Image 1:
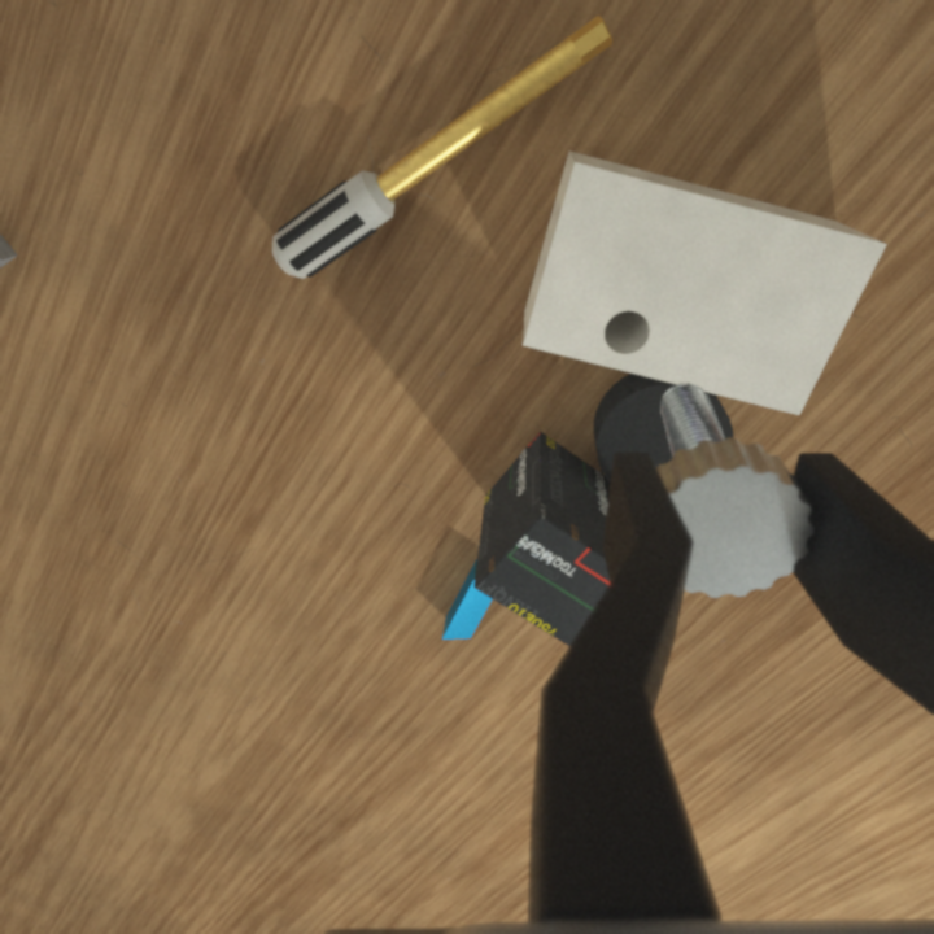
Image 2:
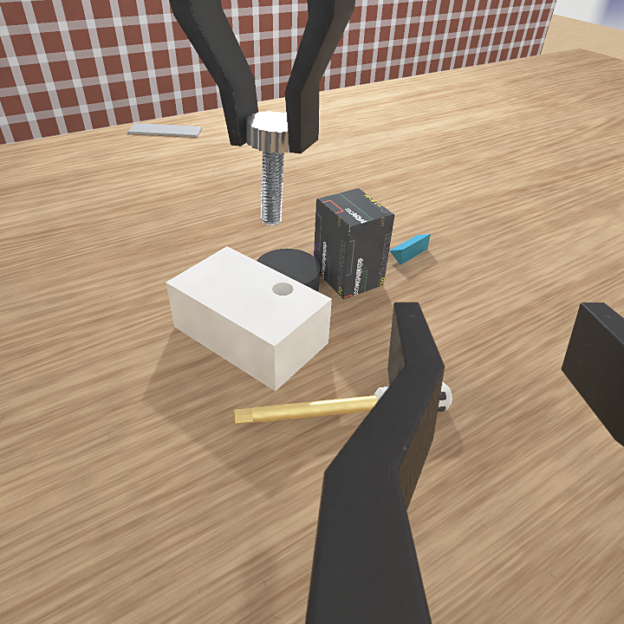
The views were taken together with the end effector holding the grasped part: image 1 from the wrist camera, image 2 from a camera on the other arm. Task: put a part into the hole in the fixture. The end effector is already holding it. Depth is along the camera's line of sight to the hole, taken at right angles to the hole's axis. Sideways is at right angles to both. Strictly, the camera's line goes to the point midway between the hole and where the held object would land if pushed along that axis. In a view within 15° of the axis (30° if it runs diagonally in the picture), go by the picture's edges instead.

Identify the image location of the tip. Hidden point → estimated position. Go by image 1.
(684, 403)
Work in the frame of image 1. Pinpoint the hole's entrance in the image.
(626, 332)
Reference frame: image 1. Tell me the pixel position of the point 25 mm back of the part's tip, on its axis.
(699, 450)
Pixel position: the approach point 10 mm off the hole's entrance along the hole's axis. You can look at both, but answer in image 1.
(630, 343)
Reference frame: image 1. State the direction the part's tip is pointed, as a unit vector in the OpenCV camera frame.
[0.13, -0.49, 0.86]
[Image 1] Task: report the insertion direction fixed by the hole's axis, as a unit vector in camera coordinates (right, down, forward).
[0.09, -0.47, 0.88]
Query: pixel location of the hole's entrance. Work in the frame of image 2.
(282, 288)
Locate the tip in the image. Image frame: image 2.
(271, 220)
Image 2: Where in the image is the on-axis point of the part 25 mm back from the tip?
(272, 181)
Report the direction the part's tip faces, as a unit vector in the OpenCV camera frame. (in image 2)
[-0.09, 0.76, 0.65]
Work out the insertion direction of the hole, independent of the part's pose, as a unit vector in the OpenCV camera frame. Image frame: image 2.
[-0.04, 0.76, 0.65]
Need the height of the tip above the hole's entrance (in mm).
44.2
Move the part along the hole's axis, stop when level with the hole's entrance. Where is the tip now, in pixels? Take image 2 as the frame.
(272, 281)
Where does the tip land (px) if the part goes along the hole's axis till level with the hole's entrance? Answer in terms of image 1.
(657, 346)
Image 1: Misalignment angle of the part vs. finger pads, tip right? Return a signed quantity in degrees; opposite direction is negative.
8
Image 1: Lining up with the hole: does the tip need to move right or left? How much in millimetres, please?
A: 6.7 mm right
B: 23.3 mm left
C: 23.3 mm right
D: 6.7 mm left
D
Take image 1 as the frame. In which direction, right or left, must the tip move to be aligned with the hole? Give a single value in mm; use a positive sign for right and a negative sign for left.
-6.7
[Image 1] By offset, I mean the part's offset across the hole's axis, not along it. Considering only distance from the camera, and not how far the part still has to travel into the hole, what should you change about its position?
Move it closer to the camera
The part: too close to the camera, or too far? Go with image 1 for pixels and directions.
Too far
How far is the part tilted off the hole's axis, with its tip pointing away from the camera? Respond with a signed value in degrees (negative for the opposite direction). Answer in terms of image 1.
0
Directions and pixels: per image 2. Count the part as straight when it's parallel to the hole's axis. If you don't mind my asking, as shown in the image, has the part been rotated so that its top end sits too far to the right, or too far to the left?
Its top end sits 3° too far to the right.
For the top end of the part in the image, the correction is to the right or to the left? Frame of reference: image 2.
left
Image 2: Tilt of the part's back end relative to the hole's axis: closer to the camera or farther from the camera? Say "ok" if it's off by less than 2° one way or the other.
ok
